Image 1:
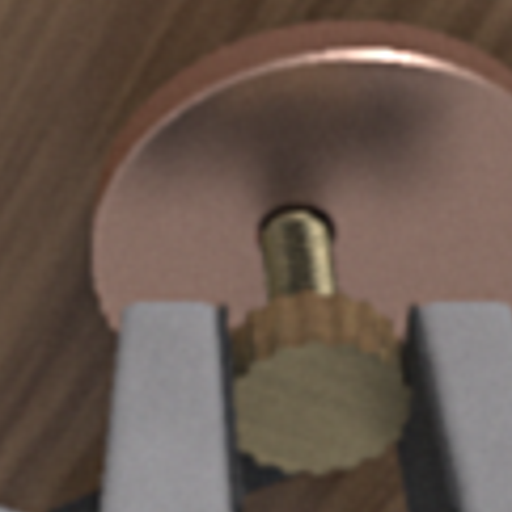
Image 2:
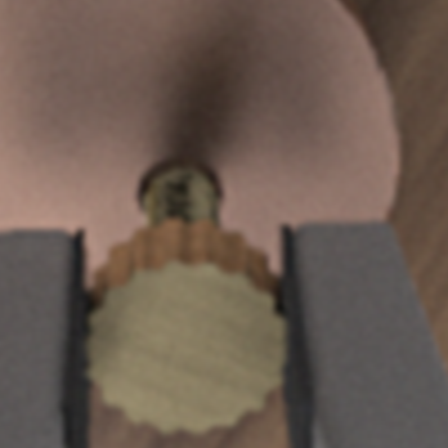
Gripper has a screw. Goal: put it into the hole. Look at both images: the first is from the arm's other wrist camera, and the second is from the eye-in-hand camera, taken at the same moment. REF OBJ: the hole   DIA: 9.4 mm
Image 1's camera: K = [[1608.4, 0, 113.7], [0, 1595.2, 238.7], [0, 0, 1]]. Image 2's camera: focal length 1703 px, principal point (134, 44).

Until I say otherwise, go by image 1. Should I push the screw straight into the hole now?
Yes. It's lined up and straight, so slide it straight in.
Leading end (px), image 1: (294, 239)
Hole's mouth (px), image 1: (295, 234)
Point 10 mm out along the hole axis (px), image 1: (303, 291)
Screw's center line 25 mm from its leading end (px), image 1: (315, 393)
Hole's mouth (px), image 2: (180, 194)
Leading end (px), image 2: (182, 201)
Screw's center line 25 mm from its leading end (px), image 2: (186, 335)
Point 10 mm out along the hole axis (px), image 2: (181, 243)
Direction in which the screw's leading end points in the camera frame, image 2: [0.01, -0.42, 0.91]
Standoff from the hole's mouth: 1.1 mm
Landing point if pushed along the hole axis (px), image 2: (182, 195)
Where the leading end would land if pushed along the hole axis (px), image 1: (293, 233)
